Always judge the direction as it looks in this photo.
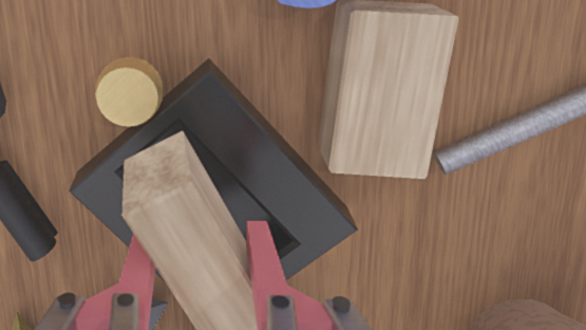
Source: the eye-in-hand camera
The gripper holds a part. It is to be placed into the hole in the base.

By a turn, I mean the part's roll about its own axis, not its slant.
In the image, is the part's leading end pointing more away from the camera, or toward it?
Away
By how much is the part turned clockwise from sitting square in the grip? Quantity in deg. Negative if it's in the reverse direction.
-26
